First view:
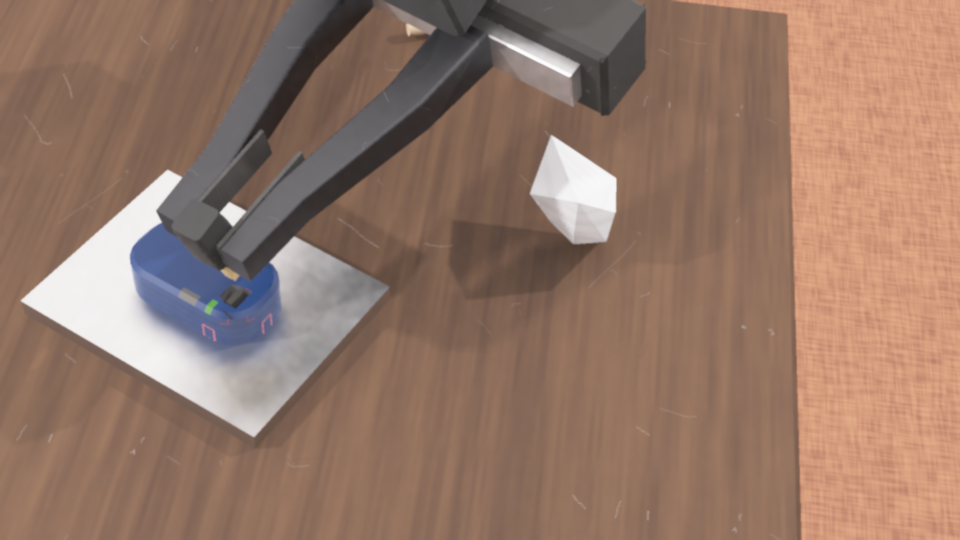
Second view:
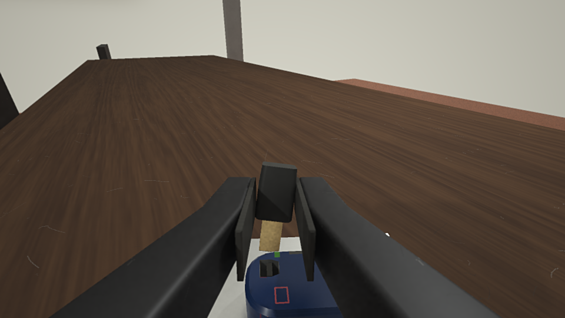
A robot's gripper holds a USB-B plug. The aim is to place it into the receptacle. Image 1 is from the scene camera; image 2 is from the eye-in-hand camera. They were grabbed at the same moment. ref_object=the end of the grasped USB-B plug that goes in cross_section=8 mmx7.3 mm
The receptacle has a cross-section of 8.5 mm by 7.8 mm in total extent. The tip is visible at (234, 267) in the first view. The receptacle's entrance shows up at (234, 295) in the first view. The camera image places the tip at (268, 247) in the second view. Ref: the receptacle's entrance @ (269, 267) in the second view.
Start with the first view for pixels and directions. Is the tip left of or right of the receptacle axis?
Right
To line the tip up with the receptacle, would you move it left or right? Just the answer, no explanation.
Left
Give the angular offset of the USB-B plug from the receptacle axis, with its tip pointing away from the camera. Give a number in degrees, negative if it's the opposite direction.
+9
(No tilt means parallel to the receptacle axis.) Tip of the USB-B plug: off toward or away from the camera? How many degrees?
Away, 9°
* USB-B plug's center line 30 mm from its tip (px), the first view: (195, 220)
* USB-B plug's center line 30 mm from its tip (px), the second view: (279, 167)
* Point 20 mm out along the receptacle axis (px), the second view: (268, 228)
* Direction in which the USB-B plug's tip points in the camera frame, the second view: [-0.12, 0.98, 0.12]
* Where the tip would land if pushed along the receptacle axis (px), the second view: (269, 271)
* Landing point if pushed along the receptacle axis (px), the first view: (237, 292)
